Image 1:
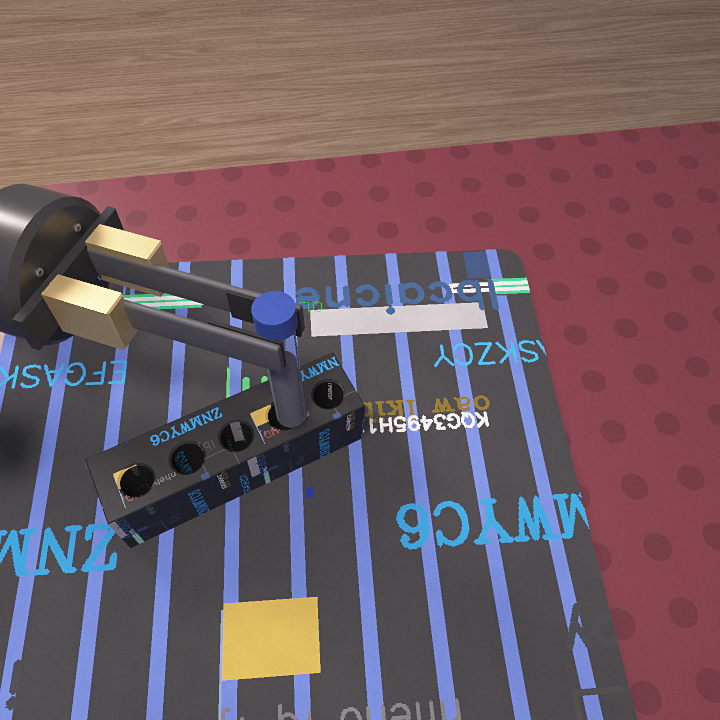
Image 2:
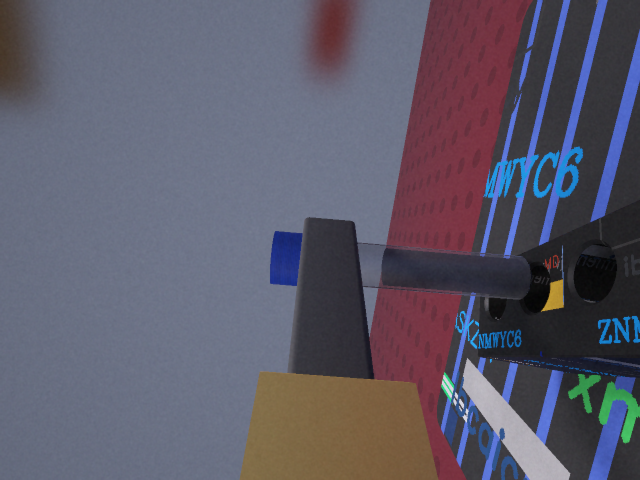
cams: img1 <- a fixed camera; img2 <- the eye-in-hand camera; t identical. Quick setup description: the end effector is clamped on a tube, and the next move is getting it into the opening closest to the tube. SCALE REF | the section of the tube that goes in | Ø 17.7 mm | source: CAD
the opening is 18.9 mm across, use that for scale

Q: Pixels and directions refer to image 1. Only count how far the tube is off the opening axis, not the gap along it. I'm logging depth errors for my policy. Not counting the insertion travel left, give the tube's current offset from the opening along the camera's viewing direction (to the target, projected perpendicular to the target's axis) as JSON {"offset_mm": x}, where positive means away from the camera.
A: {"offset_mm": -3}

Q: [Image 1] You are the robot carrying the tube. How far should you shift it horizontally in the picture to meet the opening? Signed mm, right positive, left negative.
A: -5 mm

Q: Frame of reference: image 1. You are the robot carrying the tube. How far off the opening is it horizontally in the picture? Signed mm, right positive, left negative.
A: +5 mm

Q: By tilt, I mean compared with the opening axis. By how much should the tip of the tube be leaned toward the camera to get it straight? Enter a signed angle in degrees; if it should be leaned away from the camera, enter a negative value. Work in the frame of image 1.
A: -5°

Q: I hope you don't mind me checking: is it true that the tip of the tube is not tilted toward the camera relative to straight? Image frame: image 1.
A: No

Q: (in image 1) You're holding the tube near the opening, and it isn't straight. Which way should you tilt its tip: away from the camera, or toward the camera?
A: away
